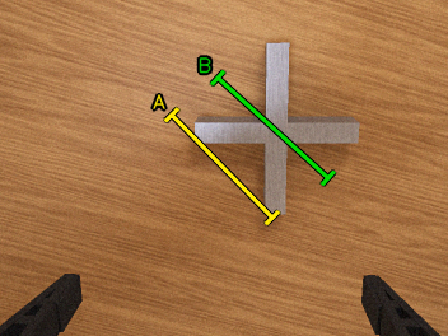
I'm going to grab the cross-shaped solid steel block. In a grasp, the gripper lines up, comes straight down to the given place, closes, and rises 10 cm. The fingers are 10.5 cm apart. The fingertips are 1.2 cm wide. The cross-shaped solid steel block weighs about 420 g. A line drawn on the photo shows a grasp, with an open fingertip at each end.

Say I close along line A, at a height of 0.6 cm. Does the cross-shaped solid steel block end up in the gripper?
No
